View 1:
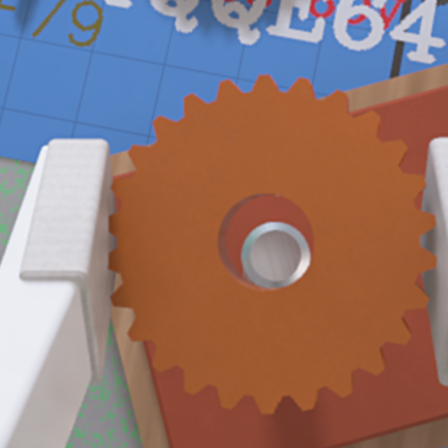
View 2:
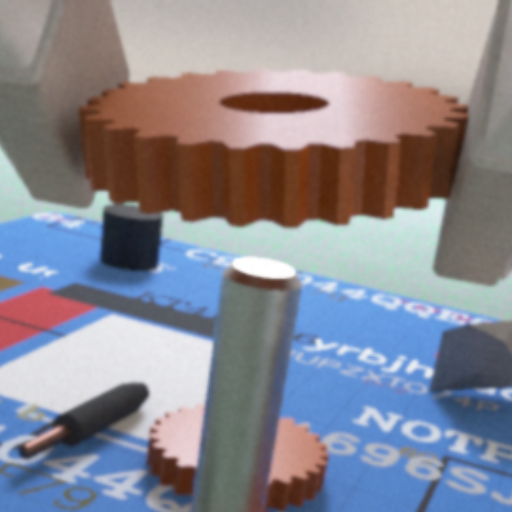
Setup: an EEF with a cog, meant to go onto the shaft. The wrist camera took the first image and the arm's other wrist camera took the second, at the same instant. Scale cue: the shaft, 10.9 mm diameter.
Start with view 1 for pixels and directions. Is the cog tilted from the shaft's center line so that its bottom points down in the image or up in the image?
Up
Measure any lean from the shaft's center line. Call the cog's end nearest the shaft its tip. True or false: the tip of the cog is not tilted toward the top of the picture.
False
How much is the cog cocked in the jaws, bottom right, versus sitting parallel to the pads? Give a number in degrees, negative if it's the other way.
7
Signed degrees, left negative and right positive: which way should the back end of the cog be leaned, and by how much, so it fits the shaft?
+7°
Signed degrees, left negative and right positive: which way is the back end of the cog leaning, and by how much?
-7°
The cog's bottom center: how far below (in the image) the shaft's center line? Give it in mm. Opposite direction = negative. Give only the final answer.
-1
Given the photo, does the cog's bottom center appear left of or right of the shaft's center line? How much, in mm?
Left, 1 mm
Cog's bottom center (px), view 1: [271, 241]
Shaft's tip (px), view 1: [275, 255]
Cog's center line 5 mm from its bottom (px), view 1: [268, 241]
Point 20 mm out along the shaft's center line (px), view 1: [278, 240]
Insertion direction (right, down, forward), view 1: [0.03, 0.21, 0.98]
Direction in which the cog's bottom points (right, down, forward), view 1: [0.16, 0.09, 0.98]
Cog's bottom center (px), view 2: [273, 169]
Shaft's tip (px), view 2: [264, 267]
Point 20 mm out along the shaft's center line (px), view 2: [287, 109]
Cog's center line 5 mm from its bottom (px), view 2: [274, 129]
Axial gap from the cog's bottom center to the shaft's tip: 13 mm
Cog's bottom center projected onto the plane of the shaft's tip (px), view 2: [259, 265]
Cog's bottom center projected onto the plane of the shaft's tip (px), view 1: [270, 250]
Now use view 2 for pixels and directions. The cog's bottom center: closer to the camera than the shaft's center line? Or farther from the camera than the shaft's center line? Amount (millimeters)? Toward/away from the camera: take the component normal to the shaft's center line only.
Farther, 1 mm
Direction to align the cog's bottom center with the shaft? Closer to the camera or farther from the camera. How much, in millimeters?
Closer, 1 mm
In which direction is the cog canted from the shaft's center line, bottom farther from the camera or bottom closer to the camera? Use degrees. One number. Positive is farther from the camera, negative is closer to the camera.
6
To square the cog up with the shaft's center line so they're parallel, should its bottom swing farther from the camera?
No
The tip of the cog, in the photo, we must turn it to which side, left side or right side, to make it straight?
left
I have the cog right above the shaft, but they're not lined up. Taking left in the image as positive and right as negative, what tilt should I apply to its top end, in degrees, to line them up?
-8°
